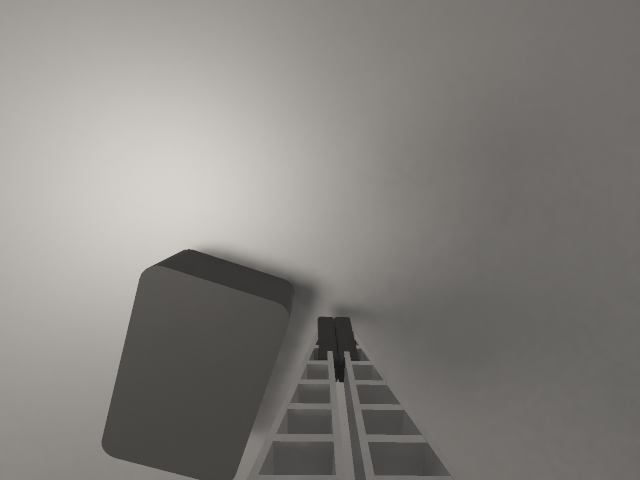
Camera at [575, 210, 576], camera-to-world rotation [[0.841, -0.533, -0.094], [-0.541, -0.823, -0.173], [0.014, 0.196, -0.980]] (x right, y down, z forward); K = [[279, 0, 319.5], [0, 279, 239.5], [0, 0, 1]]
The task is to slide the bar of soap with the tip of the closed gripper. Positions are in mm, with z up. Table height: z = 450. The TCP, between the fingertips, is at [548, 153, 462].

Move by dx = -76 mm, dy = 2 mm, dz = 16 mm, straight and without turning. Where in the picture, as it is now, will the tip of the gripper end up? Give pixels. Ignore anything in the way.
[176, 436]

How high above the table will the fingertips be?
29 mm

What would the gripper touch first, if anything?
The bar of soap

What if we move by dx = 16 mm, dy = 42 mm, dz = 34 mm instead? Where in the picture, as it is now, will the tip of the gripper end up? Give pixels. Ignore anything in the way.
[309, 245]
